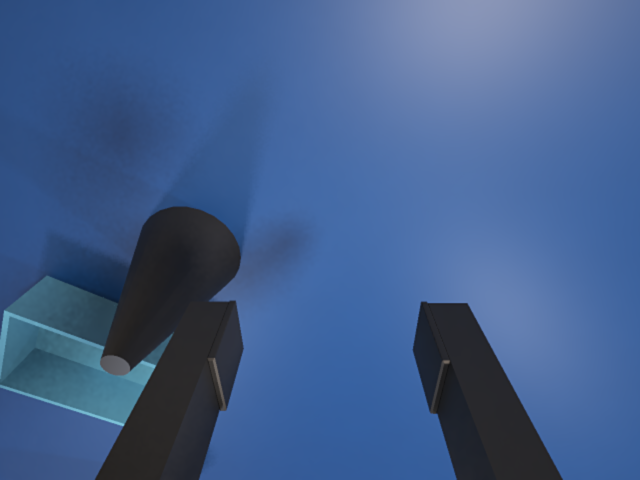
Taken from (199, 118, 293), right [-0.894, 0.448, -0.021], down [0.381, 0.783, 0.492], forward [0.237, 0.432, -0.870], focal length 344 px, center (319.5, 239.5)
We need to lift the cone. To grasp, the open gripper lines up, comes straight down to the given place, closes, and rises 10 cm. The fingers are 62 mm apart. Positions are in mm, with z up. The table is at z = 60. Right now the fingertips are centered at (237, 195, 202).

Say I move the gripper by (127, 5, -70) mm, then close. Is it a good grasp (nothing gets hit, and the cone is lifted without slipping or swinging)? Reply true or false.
true
